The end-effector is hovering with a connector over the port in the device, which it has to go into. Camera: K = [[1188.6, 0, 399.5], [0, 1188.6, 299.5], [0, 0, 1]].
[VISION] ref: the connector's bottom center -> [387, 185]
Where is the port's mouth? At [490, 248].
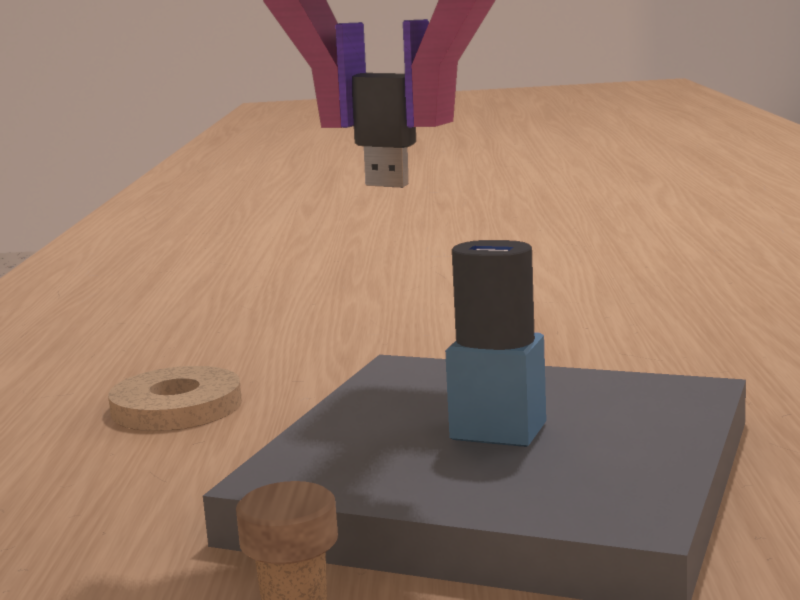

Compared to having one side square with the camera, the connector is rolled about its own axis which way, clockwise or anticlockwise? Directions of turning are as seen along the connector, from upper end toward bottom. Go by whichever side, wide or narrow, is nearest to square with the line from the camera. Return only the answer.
Clockwise

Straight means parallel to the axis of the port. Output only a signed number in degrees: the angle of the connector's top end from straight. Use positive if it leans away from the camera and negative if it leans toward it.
-4

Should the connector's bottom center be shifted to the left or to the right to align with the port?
Right

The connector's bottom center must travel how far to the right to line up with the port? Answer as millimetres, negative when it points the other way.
29.5

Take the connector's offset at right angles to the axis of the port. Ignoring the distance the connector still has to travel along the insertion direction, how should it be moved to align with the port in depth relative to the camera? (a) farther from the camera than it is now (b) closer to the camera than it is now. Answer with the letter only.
a

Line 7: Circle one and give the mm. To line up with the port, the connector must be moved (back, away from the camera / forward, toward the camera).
Back, away from the camera, 3.9 mm

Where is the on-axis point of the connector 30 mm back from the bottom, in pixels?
[382, 81]

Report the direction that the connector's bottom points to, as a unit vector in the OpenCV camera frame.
[0.03, 0.95, 0.32]

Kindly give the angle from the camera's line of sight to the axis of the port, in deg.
77 degrees

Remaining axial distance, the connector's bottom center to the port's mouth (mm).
21.2 mm

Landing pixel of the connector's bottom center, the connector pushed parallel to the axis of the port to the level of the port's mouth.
[391, 256]
